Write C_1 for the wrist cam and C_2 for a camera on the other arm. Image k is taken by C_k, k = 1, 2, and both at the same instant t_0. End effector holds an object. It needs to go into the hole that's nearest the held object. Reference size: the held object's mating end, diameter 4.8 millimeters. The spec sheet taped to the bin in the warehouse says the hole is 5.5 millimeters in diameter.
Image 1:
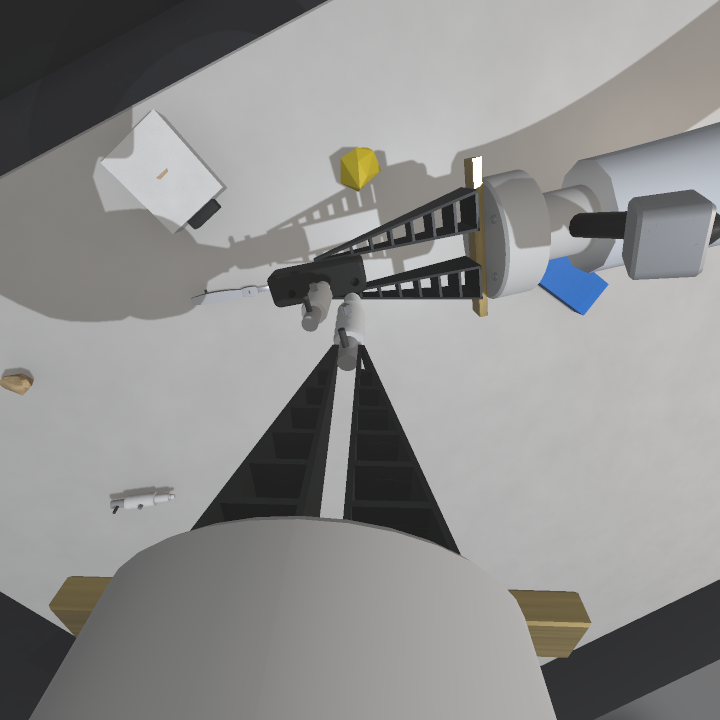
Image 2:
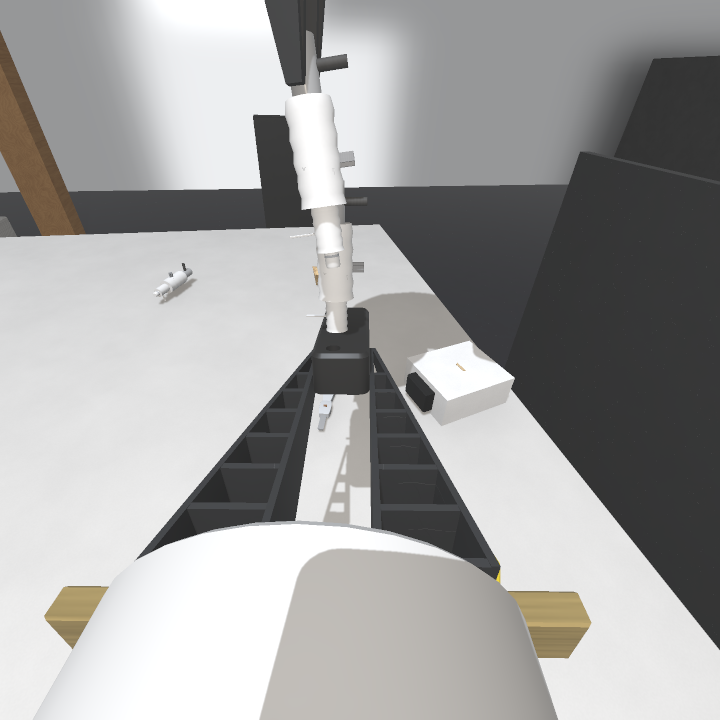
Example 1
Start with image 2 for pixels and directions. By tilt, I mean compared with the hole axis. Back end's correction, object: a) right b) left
a
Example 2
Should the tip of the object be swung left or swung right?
It should be swung left.
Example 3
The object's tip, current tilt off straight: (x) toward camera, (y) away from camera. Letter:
x
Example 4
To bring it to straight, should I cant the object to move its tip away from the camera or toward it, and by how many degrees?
Tip away from the camera, 2°
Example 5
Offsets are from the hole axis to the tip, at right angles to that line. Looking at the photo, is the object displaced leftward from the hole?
No
